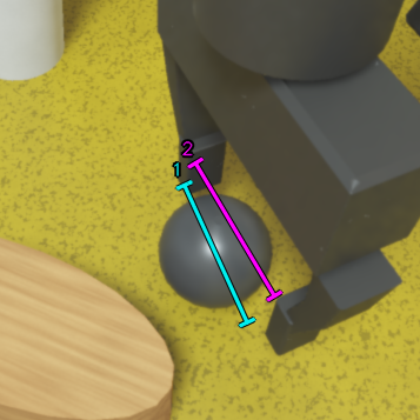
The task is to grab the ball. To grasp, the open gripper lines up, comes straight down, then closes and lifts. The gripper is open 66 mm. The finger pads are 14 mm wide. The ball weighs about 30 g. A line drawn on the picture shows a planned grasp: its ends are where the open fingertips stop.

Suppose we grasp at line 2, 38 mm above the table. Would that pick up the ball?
No
